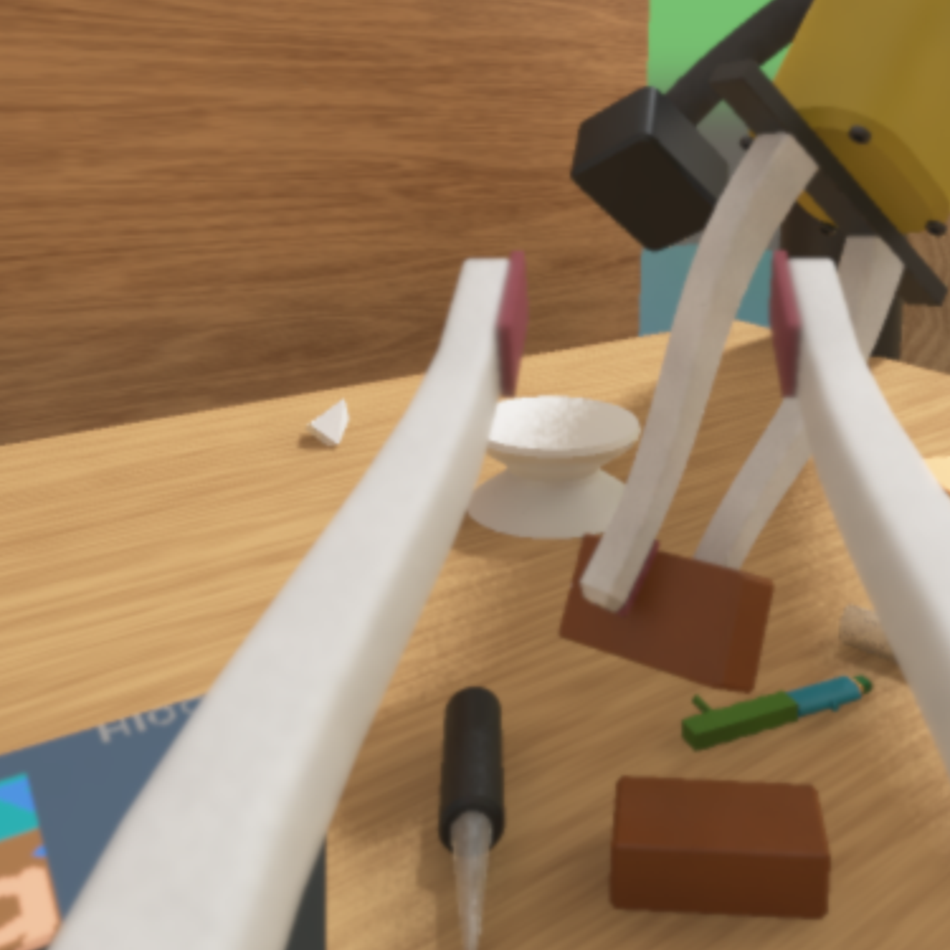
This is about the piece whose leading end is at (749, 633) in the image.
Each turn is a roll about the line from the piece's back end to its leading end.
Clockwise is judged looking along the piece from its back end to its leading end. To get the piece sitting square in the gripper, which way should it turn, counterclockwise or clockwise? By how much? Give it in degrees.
counterclockwise, 14 degrees
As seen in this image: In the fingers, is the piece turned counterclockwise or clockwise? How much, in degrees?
counterclockwise, 14 degrees
